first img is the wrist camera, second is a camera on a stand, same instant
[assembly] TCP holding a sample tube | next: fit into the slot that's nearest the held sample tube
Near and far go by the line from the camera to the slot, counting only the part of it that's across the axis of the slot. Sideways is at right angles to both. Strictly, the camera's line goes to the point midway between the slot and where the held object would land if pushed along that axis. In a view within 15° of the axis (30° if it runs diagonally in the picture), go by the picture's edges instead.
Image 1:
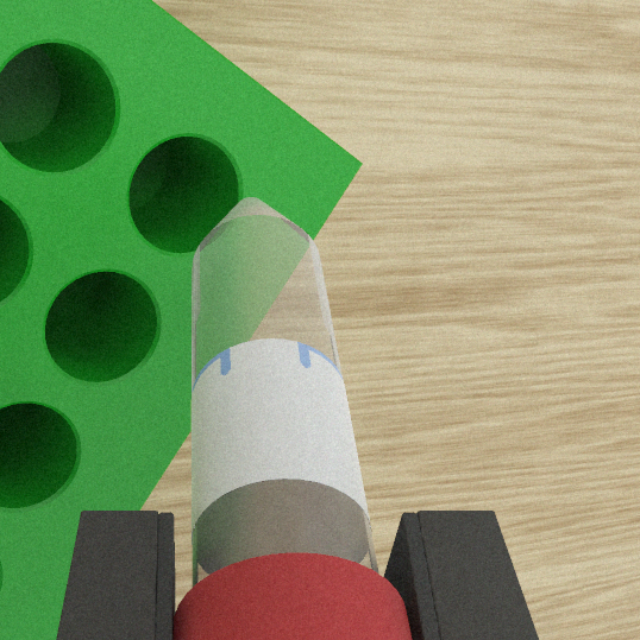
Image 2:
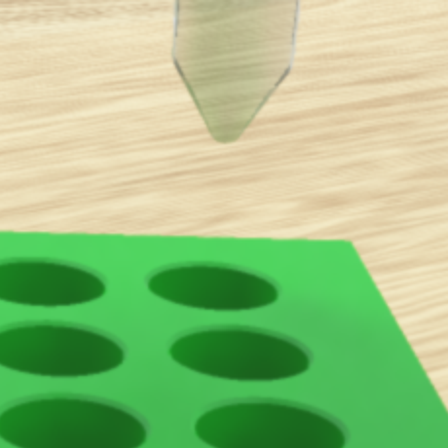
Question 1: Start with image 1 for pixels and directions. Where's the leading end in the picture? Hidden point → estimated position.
(250, 209)

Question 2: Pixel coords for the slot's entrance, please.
(186, 196)

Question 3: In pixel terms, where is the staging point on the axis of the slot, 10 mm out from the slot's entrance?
(212, 209)

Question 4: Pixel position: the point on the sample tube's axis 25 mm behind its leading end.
(261, 329)

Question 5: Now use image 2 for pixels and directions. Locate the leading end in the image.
(225, 133)

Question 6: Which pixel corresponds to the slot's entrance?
(213, 285)

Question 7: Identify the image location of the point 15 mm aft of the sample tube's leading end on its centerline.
(233, 45)

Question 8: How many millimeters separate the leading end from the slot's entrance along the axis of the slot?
20.1 mm

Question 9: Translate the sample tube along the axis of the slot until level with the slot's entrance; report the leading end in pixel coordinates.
(210, 279)

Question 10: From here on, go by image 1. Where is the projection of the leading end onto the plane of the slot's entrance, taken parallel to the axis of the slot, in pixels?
(194, 183)

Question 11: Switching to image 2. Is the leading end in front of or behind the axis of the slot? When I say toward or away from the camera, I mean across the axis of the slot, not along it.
Behind

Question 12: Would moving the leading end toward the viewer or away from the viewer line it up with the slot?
Toward

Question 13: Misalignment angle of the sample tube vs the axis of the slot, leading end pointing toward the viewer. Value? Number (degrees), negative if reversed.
-28

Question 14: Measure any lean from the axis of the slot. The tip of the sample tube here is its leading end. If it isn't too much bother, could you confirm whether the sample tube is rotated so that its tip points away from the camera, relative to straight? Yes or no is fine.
Yes

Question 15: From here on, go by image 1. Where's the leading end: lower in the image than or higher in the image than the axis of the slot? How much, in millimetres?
Higher, 2.1 mm

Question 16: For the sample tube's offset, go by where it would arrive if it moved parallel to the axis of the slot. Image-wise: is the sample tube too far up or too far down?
Too far up
